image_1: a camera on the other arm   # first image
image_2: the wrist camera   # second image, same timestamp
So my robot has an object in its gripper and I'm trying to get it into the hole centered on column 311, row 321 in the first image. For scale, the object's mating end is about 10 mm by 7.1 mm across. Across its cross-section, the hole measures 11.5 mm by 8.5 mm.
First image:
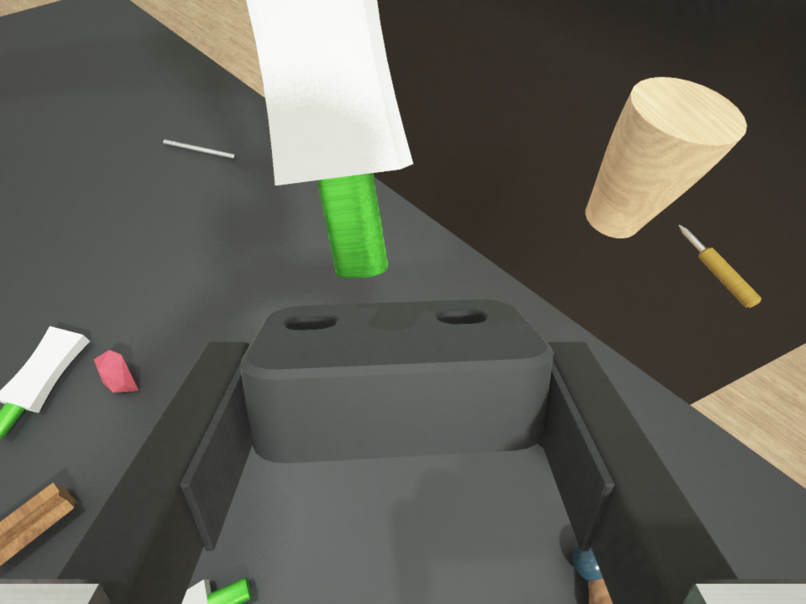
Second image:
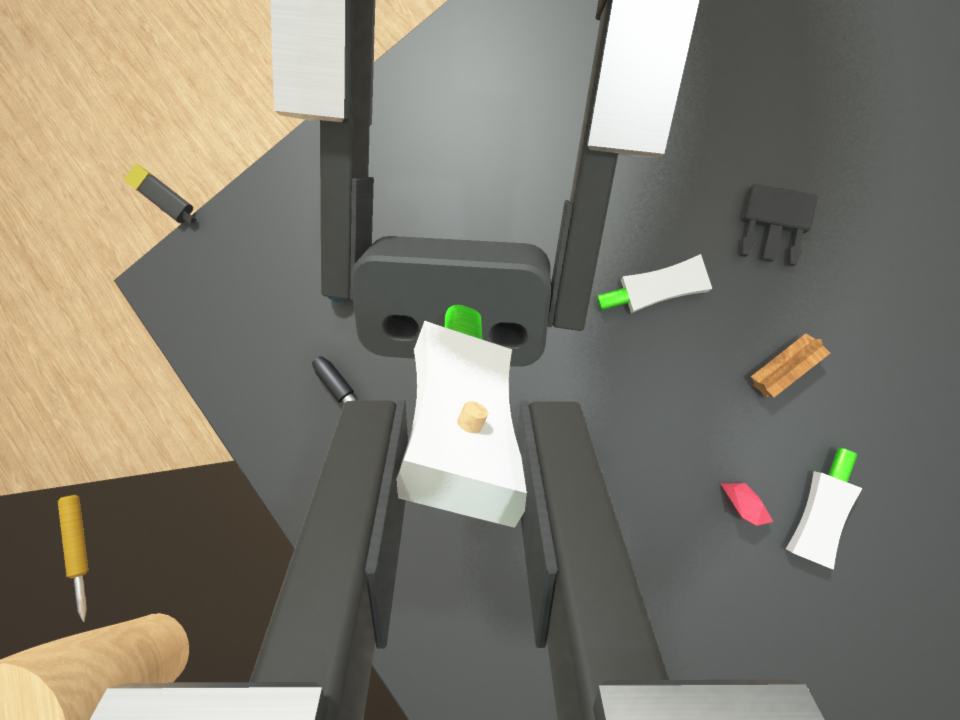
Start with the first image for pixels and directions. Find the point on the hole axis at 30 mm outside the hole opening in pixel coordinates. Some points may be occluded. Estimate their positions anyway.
[299, 185]
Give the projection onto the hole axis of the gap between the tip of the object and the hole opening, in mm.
15
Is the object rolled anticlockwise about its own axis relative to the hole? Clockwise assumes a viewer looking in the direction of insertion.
No
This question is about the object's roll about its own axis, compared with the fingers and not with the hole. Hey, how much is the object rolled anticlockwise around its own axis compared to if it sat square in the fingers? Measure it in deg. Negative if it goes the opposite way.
-19.8
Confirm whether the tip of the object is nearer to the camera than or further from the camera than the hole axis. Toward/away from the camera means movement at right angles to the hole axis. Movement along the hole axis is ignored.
Nearer
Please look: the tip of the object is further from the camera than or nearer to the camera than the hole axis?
Nearer
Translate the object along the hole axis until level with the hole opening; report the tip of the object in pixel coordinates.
[365, 344]
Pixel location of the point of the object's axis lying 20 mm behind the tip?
[342, 162]
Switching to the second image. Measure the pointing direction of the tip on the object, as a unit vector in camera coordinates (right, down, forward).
[-0.01, -0.52, 0.85]
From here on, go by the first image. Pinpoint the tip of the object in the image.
[362, 271]
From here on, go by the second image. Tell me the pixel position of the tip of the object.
[463, 317]
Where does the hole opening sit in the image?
[508, 335]
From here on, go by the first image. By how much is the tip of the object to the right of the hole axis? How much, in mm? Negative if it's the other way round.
+11
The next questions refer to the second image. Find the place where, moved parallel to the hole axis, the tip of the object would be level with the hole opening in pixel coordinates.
[470, 295]
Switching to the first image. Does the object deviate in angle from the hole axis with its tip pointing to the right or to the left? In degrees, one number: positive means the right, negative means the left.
+7.7
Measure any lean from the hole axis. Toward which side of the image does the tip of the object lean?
Right
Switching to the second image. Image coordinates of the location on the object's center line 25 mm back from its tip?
[463, 364]
